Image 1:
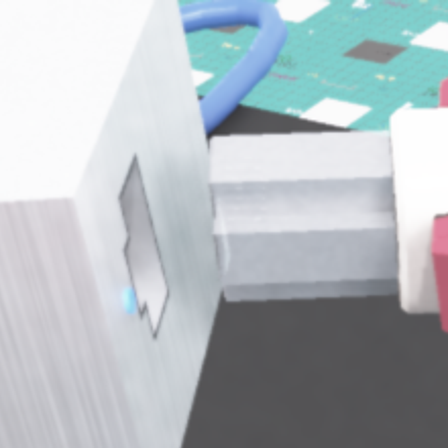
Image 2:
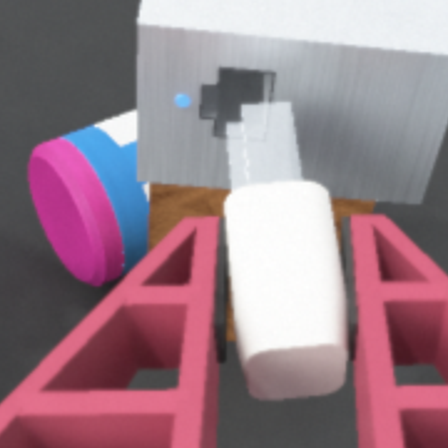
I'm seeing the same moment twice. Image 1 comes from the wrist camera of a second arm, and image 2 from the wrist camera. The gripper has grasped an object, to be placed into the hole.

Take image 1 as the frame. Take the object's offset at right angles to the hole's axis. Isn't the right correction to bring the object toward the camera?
Yes
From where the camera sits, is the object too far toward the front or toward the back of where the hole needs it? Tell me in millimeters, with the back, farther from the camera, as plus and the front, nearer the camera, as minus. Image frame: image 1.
+3 mm
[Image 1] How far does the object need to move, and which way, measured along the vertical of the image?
2 mm toward the bottom
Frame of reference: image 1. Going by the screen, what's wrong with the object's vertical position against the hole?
It's high
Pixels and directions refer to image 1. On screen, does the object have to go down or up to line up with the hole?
Down
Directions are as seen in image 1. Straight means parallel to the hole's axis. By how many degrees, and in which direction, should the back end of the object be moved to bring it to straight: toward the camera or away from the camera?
7°, toward the camera
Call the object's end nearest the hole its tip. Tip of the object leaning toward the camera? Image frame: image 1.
Yes
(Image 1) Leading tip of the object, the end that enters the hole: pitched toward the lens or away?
Toward the lens
